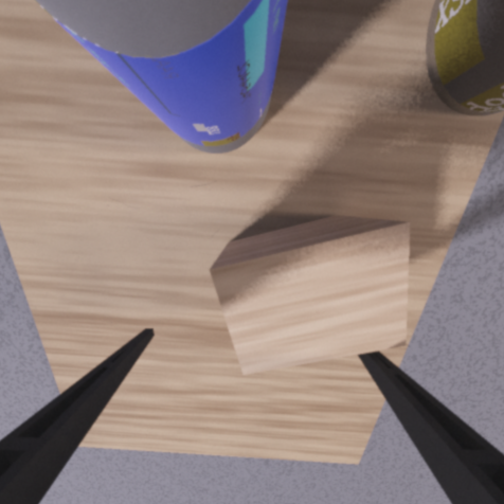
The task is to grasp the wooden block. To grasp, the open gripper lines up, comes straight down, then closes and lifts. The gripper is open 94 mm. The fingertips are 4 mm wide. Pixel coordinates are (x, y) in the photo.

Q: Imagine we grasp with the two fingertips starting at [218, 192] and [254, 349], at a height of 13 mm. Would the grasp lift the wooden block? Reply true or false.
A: true
